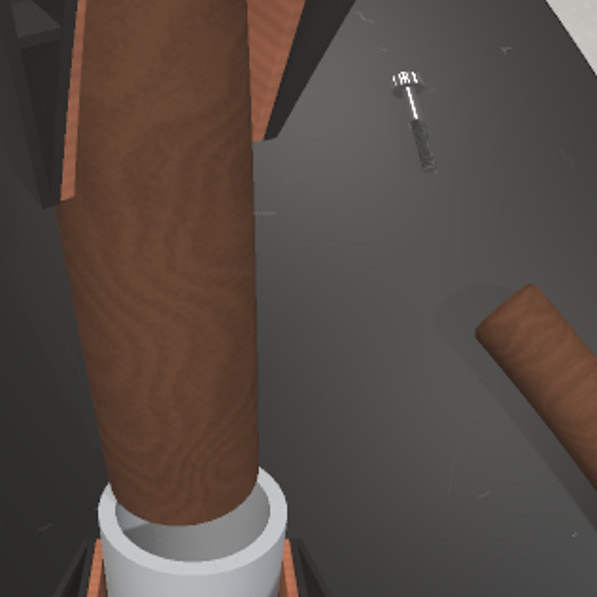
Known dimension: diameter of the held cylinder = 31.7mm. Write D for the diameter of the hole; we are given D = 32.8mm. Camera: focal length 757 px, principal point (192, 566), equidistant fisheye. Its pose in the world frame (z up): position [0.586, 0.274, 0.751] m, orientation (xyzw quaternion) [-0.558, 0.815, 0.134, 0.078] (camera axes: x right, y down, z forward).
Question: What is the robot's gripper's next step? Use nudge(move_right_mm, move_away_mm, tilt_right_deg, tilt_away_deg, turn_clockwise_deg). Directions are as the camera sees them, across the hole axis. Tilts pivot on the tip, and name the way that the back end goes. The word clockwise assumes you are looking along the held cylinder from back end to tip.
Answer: nudge(1.8, -5.3, 4, 5, 0)
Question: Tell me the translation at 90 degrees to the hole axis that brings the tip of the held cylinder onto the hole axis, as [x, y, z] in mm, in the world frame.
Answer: [-4.2, -1.4, 3.5]
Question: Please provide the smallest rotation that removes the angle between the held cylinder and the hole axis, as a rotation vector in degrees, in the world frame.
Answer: [4, 5, -1]
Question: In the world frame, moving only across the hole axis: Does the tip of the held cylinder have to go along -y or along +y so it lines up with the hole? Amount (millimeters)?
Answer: -y, 1 mm
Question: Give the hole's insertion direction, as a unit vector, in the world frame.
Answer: [-0.66, 0.46, -0.60]
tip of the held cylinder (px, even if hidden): (184, 476)
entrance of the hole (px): (192, 506)
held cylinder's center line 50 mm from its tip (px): (162, 270)
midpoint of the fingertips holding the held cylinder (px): (149, 147)
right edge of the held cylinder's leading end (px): (249, 473)
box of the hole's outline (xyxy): [115, 458, 270, 561]
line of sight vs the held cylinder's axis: 45 deg
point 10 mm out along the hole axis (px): (192, 469)
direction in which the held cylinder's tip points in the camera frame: [0.07, 0.62, 0.78]
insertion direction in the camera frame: [0.00, 0.69, 0.72]
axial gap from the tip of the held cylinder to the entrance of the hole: 4 mm
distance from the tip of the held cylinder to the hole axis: 6 mm
